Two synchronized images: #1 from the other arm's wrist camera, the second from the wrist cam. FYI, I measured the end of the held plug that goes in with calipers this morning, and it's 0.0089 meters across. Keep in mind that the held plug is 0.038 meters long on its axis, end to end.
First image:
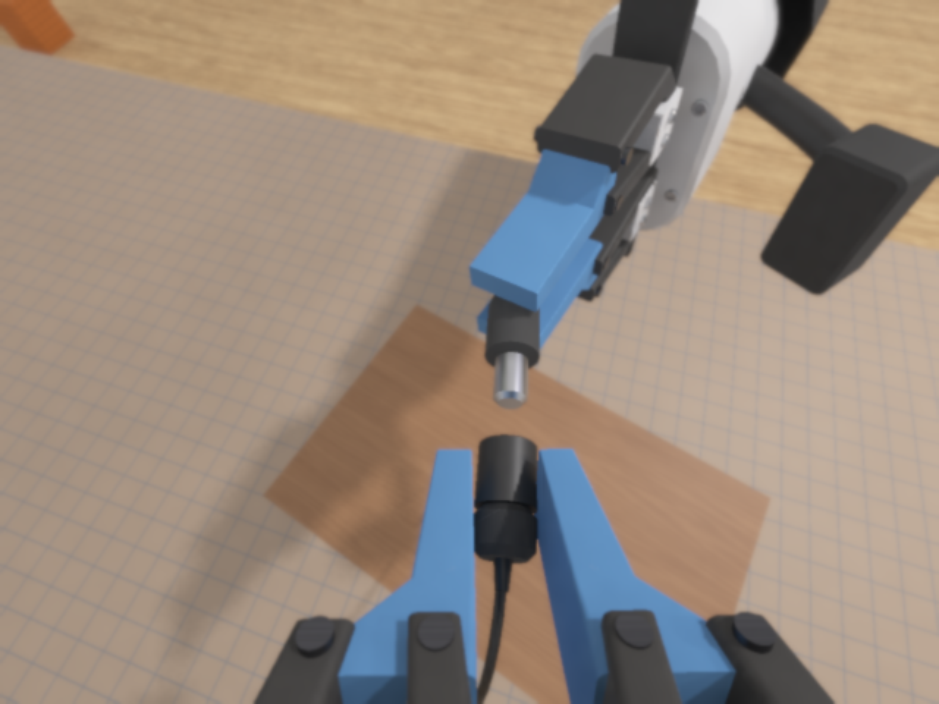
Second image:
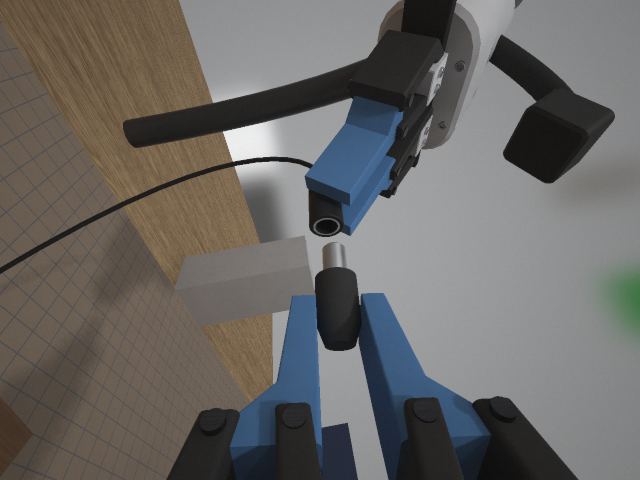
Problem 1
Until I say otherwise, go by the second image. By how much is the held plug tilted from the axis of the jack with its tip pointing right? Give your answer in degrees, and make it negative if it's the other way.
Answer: 0.6
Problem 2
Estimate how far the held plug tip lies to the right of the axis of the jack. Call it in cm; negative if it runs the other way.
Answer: 0.21
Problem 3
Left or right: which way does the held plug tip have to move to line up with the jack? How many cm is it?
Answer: 0.21 cm left
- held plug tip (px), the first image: [509, 403]
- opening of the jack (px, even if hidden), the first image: [508, 445]
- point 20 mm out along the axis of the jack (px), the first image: [511, 374]
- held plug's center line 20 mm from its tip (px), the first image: [512, 339]
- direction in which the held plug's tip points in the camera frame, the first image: [-0.09, 0.83, -0.55]
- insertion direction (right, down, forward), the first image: [-0.09, 0.83, -0.54]
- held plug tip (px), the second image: [333, 246]
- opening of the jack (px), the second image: [326, 226]
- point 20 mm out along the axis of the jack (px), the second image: [329, 268]
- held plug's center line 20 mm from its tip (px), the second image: [336, 293]
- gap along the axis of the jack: 1.02 cm
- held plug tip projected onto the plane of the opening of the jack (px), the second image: [331, 226]
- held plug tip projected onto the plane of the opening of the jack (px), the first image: [508, 442]
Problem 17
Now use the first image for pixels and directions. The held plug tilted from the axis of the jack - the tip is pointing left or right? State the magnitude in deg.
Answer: 0.0°
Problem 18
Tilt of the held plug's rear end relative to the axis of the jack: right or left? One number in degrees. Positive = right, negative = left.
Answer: 0.0
